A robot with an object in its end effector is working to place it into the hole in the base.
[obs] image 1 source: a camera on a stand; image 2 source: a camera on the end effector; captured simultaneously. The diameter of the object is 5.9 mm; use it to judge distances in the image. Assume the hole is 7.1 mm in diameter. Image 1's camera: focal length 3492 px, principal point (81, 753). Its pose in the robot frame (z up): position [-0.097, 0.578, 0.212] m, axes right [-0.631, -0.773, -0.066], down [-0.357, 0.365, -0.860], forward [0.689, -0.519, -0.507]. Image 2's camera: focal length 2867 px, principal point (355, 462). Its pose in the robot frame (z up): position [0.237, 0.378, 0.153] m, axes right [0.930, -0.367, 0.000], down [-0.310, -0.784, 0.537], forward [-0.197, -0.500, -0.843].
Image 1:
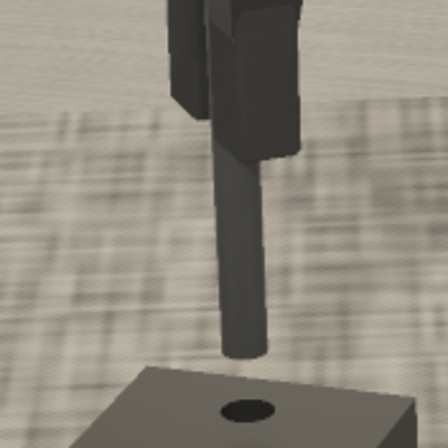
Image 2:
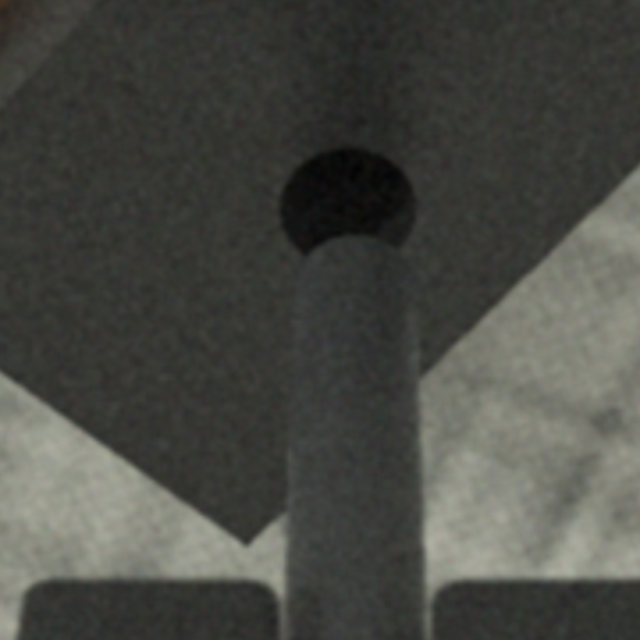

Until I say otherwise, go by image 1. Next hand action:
It's lined up and straight, so guide it straight in.
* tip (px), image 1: (244, 350)
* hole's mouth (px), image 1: (247, 410)
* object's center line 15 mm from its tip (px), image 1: (239, 239)
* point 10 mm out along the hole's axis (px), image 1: (244, 338)
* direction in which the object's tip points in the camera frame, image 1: [0.07, 0.86, 0.51]
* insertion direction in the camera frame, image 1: [0.07, 0.86, 0.51]
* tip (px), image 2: (355, 289)
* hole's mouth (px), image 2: (348, 209)
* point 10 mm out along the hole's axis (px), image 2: (347, 306)
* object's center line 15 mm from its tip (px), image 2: (355, 455)
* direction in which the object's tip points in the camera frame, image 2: [0.00, -0.54, 0.84]
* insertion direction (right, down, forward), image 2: [0.00, -0.54, 0.84]
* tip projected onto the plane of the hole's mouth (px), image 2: (355, 212)
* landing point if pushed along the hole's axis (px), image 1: (247, 409)
